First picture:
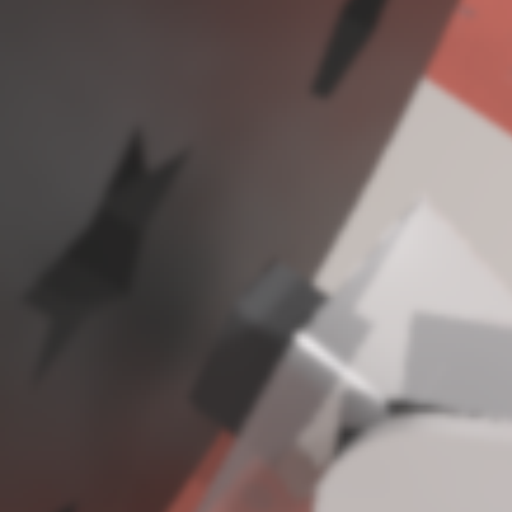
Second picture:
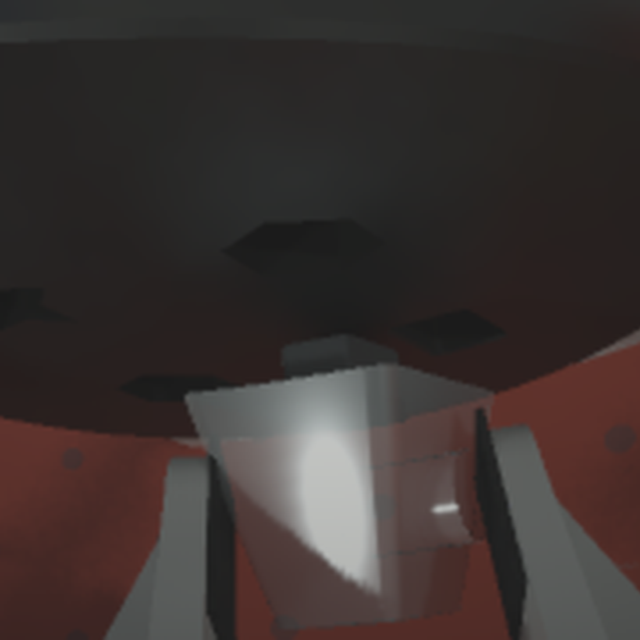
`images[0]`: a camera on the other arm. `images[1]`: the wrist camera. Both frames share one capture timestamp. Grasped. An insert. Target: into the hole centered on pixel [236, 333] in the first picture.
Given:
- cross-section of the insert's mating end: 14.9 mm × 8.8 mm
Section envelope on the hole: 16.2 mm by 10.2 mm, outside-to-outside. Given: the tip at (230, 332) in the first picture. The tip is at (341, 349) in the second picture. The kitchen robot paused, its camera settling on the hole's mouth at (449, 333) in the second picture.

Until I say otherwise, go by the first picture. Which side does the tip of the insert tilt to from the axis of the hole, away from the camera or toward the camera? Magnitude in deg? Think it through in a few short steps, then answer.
If it were straight, the insert would be seen about 80° from end-on
It's seen about 82° from end-on
Its tail end leans 82 - 80 = 2° away from the camera, so its tip points toward the camera
So: Toward, 2°
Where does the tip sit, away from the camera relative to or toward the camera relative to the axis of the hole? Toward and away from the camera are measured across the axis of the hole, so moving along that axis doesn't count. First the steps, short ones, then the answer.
The first picture: tip at (230, 332), hole at (236, 333)
The second picture: tip at (341, 349), hole at (449, 333)
Let g be the gap along the axis, d the offset away from the first picture's camera, and s the offset downward in the first picture
s ≈ 0.1 mm
In the first picture it looks -0.5 mm out along the axis: 0.99 g + 0.16 d = -0.5
In the second picture it looks -13.1 mm across the axis (right is positive): 0.9 d - 0.44 s = -13.1
Solving: g = 1.8 mm, d = -14.5 mm
So: Toward
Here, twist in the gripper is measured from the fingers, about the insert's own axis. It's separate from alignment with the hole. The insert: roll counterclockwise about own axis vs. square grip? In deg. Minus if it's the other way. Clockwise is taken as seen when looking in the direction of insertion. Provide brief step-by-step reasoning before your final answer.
Across its tip, its midline runs from (207, 356) to (252, 309)
Square in the fingers, that would run from (215, 342) to (244, 323)
So it's rolled about 25° counterclockwise
So: 25
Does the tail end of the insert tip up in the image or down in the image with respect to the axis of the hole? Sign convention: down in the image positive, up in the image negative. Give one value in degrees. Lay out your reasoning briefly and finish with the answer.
Tip at (230, 332)
10 mm back along its center line: (321, 396)
If it were straight, that would be at (326, 389)
The difference has a component of 8.3 px down in the image
At about 10.94 px/mm, that's 8.3 / 10.94 = 0.8 mm
Its tail end leans asin(0.8 / 10) = 5° that way, so its tip points up in the image
So: 5
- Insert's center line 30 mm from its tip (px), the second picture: (365, 567)
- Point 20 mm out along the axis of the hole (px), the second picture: (474, 469)
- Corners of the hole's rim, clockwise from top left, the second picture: (386, 330), (464, 309), (508, 335), (437, 355)
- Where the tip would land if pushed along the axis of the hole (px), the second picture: (339, 336)
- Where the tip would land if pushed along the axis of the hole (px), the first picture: (213, 321)
